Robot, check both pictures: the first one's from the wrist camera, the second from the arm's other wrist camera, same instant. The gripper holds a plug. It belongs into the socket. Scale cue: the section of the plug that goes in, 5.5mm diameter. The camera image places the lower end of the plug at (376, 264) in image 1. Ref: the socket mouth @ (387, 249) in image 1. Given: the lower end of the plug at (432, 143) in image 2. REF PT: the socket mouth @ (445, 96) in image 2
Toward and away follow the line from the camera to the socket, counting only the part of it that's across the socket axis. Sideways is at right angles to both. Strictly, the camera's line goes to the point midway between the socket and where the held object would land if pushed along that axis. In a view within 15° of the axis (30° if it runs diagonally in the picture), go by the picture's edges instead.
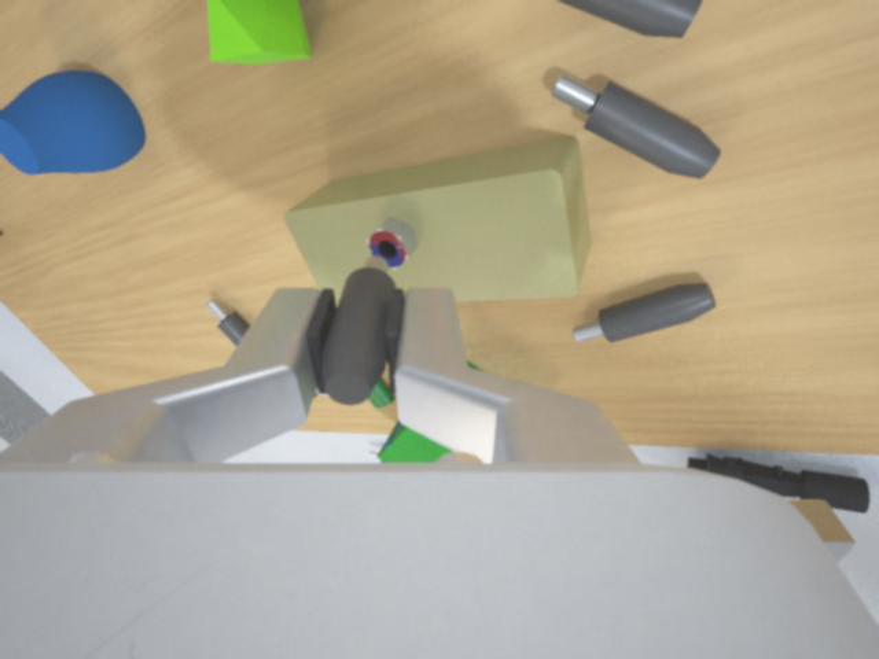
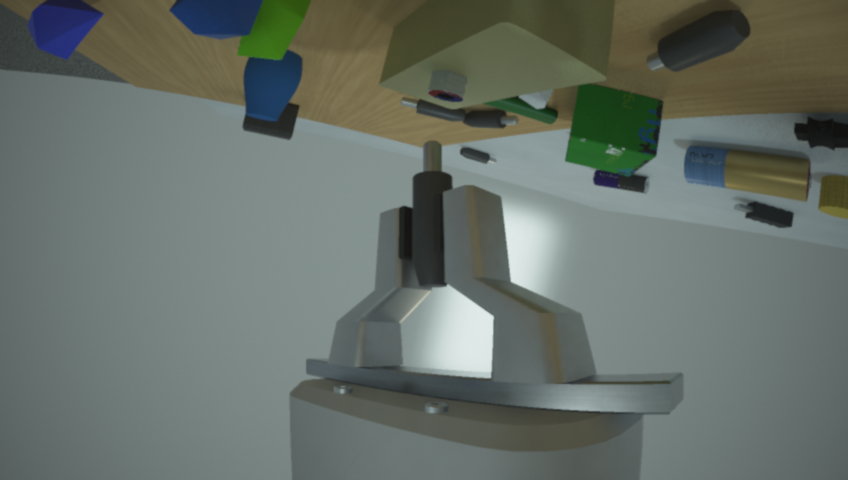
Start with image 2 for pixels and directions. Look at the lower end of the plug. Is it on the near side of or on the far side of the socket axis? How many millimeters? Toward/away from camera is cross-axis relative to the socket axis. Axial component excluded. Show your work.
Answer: Image 2: tip at (432, 143), socket at (445, 96)
Image 1: tip at (376, 264), socket at (387, 249)
Let g be the gap along the axis, d the offset away from image 2's camera, and s the offset to the right in image 2
s ≈ -0.8 mm
In image 2 it looks 14.2 mm out along the axis: 0.96 g + 0.27 d = 14.2
In image 1 it looks 4.3 mm out along the axis: 0.66 g + 0.75 d + 0.11 s = 4.3
Solving: g = 17.5 mm, d = -9.5 mm
=> 9.5 mm to the near side

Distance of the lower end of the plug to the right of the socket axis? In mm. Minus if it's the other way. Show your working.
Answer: Tip at (432, 143), socket at (445, 96)
Gap along the axis ≈ 17.4 mm
Pushed straight in, it lands at (444, 87)
Its miss has a component of 2.6 px left
Scale that way ≈ 3.28 px/mm
Offset = 2.6 / 3.28 = 0.8 mm
=> -0.8

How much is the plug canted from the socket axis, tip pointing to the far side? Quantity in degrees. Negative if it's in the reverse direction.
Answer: +18
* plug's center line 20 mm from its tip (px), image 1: (365, 314)
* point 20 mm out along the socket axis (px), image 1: (350, 289)
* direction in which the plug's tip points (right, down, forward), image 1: [0.00, -0.60, 0.80]
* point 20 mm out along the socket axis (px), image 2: (432, 156)
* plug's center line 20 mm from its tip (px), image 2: (432, 209)
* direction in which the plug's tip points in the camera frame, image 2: [0.00, -0.97, 0.23]
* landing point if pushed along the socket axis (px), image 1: (407, 230)
